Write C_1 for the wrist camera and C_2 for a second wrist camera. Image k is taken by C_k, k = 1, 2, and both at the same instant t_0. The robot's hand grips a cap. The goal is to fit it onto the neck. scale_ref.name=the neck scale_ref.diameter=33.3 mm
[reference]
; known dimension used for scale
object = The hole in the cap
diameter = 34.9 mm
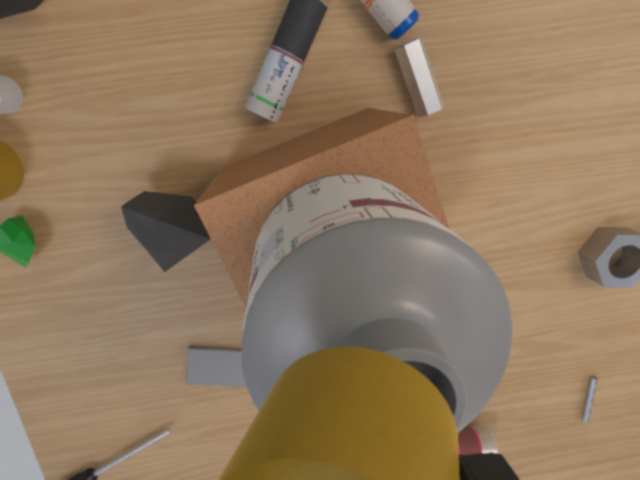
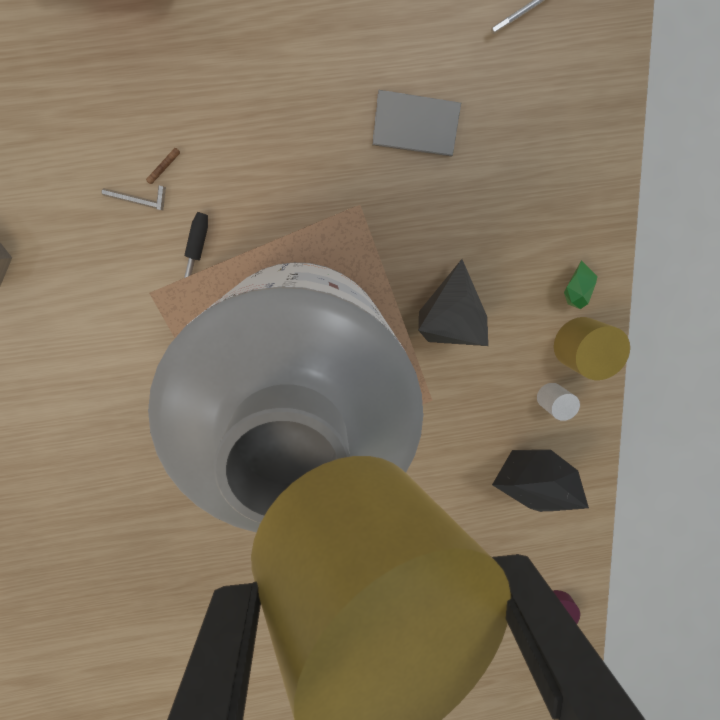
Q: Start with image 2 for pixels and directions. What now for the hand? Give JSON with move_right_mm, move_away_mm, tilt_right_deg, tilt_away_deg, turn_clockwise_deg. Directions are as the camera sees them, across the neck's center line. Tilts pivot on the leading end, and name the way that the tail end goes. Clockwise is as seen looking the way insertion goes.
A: {"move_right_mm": -13.9, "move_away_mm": -6.6, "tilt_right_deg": -20, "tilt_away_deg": 1, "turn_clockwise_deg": 0}
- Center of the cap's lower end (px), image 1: (358, 430)
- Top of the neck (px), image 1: (402, 409)
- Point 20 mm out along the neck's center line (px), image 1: (427, 473)
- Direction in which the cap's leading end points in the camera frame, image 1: [0.25, -0.30, 0.92]
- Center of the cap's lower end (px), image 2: (341, 536)
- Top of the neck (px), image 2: (283, 471)
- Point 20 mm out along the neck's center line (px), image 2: (275, 526)
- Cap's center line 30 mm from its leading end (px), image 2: (414, 657)
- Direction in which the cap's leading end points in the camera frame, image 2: [-0.42, -0.28, 0.86]
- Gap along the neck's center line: 15 mm
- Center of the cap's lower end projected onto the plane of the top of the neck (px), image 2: (338, 494)
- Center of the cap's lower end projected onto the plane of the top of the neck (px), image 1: (347, 386)
